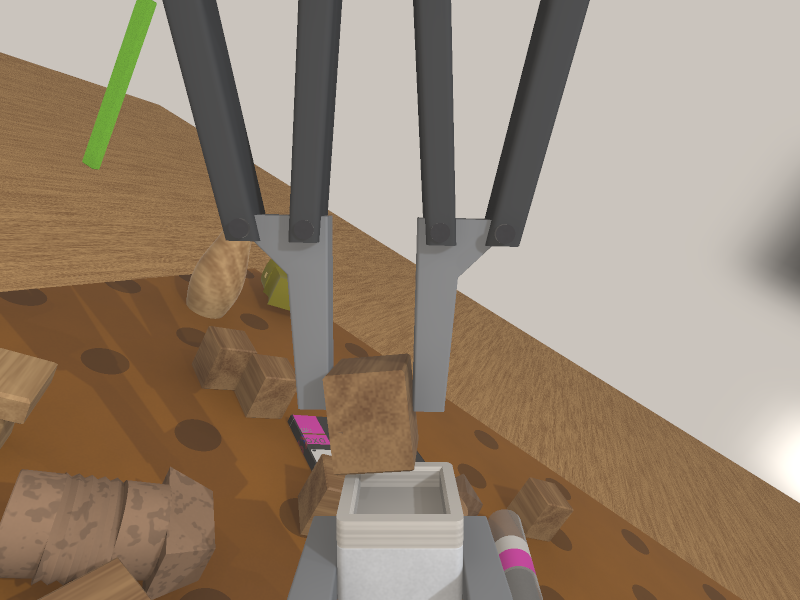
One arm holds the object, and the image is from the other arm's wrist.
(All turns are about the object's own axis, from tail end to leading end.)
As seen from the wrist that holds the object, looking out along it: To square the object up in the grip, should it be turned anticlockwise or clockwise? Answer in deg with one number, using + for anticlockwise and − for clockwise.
5

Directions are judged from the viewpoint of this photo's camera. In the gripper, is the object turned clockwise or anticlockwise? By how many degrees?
5° clockwise

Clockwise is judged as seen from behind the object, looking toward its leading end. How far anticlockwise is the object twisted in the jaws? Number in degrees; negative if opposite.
-5

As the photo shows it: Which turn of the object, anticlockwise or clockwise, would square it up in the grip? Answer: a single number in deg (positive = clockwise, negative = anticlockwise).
-5

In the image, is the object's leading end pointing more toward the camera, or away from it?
away
